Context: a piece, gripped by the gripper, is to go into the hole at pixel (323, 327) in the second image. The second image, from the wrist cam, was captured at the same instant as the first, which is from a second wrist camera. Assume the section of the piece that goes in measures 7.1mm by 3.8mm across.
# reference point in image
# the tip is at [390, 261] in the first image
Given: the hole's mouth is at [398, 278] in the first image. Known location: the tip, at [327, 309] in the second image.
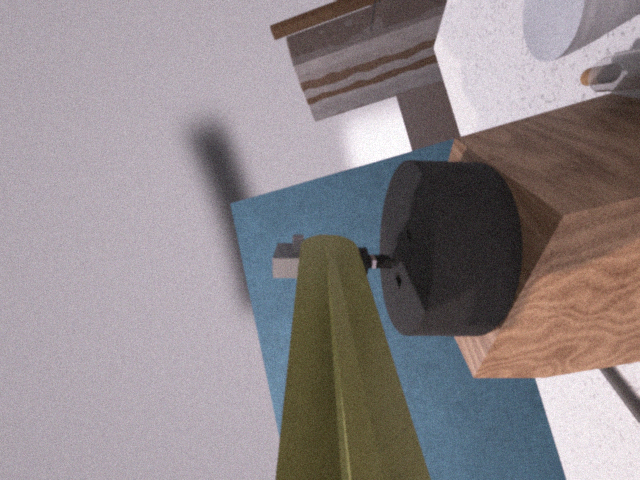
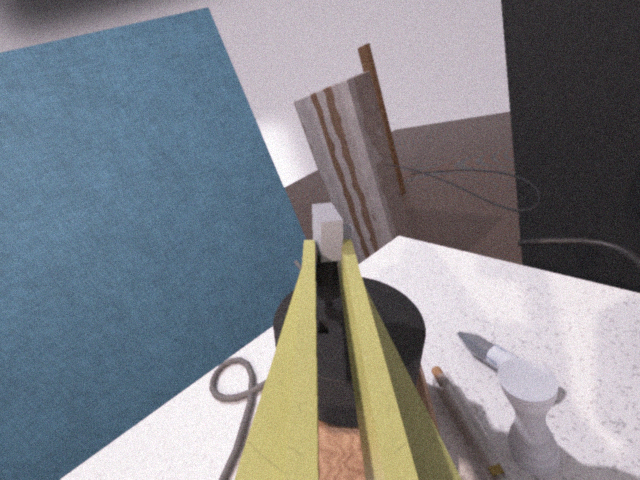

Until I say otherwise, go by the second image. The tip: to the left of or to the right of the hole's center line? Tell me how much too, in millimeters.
1.8 mm right

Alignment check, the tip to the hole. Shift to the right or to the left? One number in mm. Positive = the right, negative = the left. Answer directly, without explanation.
-1.8

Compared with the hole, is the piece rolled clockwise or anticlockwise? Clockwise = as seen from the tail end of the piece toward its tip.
Anticlockwise

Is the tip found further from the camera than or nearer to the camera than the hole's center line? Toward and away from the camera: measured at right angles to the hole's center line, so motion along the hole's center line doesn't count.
Further
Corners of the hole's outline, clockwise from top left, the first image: [397, 268], [401, 281], [399, 289], [395, 276]
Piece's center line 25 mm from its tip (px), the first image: [333, 260]
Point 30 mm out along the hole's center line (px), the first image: [326, 277]
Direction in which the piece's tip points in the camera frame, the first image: [1.00, 0.02, 0.04]
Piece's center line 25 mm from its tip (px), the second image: [326, 265]
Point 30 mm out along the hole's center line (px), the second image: [322, 271]
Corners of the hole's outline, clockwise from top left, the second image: [319, 320], [329, 320], [328, 333], [317, 333]
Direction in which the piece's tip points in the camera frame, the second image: [0.02, 0.89, 0.46]
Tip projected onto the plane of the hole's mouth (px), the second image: [327, 311]
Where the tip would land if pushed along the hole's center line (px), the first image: [393, 261]
